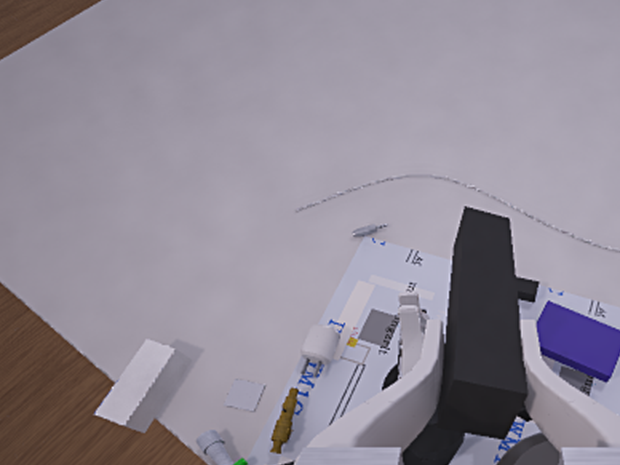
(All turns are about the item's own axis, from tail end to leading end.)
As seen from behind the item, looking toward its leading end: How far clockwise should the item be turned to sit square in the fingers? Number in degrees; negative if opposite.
-16
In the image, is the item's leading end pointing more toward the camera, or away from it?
Away
